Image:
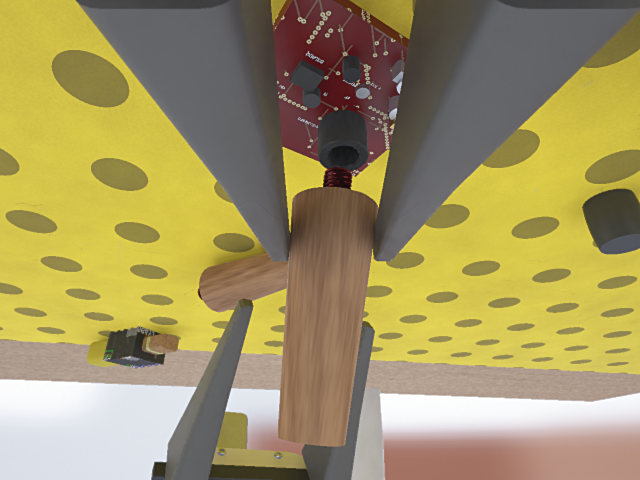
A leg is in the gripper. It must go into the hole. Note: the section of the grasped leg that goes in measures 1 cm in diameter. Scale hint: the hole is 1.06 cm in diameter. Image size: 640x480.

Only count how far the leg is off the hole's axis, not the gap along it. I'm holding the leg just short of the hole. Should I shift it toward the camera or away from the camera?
I should shift it toward the camera.
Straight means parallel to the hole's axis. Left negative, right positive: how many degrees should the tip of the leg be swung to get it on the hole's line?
-6.9°
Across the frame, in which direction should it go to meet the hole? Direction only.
right
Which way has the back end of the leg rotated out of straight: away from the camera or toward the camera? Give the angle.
Away from the camera, 9.0°
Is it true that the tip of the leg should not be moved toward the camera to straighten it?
Yes
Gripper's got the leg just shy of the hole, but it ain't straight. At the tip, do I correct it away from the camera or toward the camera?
Away
